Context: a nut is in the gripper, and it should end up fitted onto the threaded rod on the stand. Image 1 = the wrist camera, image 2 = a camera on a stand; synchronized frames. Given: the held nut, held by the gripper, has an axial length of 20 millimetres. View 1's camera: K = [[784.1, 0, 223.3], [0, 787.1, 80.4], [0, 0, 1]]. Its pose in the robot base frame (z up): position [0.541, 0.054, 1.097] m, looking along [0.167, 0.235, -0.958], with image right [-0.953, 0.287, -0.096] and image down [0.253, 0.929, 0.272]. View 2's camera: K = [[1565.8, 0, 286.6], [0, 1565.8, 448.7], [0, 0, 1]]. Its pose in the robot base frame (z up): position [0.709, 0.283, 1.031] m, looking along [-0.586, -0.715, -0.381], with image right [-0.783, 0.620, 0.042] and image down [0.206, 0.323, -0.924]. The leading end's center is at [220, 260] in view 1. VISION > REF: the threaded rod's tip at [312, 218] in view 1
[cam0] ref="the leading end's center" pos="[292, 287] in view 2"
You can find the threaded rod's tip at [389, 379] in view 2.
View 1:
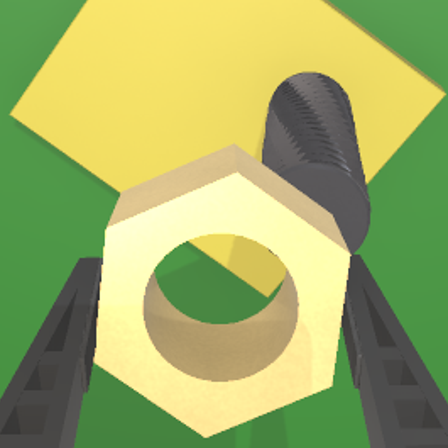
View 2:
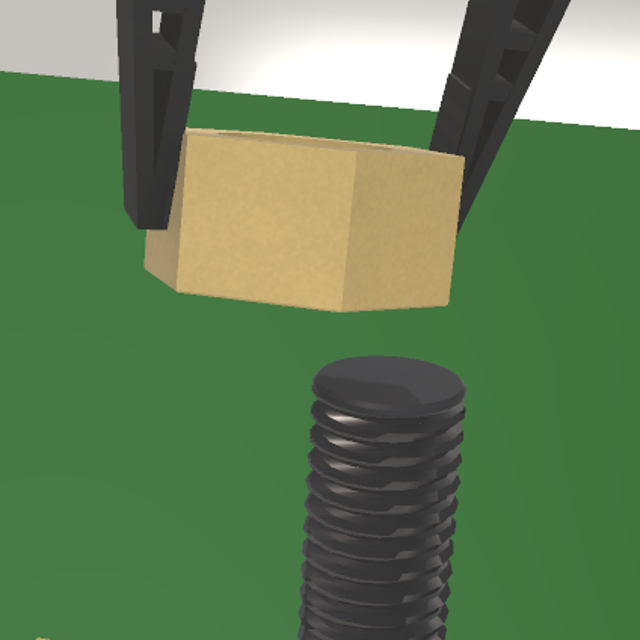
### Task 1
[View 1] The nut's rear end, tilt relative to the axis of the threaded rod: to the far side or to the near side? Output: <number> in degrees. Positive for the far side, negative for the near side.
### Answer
-8
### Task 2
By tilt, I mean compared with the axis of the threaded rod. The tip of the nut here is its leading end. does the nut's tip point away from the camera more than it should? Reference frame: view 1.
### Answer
yes
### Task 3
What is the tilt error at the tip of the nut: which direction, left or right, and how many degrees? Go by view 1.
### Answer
Left, 5°
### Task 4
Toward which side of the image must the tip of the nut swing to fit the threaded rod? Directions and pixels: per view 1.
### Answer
Right
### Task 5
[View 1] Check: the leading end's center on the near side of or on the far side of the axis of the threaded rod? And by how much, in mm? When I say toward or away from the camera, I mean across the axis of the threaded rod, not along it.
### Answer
Far side, 2.6 mm
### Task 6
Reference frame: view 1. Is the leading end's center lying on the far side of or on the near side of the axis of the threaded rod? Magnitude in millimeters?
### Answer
Far side, 2.6 mm
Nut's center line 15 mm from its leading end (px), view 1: [220, 294]
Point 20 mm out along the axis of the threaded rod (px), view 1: [314, 268]
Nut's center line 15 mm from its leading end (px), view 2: [302, 180]
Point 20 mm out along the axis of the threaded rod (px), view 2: [399, 249]
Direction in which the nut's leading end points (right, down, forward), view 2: [-0.09, 0.97, 0.23]
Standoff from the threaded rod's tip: 15.9 mm
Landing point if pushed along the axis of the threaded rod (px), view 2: [287, 393]
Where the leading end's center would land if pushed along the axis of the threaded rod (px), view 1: [228, 222]
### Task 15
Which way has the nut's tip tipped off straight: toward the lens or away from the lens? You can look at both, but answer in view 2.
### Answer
Toward the lens, by 9°.
